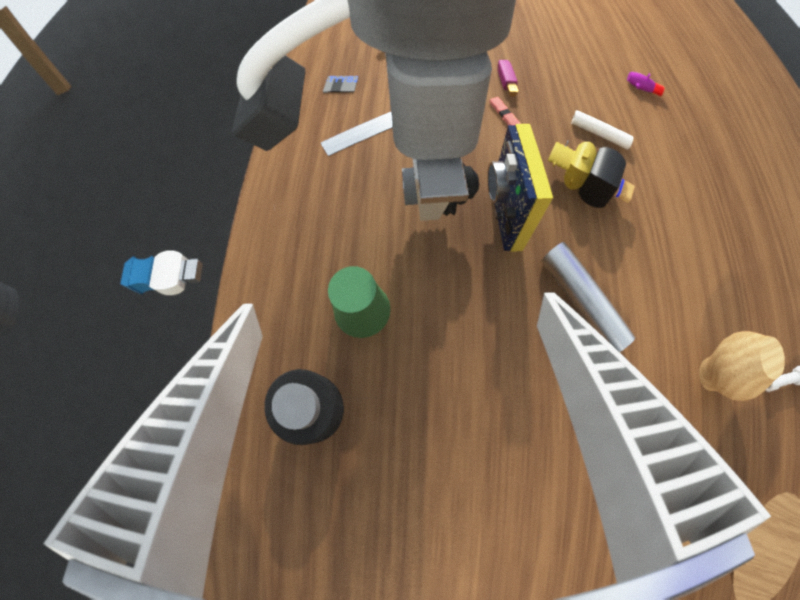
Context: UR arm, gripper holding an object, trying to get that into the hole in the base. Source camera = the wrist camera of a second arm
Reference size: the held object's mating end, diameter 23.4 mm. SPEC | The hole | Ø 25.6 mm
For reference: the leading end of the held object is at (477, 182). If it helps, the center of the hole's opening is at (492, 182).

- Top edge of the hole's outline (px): (490, 164)
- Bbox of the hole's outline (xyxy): [487, 164, 496, 200]
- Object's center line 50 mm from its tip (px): (406, 186)
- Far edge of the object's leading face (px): (475, 182)
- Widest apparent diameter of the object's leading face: 16 px
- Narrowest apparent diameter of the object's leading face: 3 px
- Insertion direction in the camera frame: [1.00, -0.08, -0.02]
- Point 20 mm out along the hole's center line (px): (464, 183)
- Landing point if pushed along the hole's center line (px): (491, 181)
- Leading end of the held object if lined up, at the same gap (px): (477, 183)
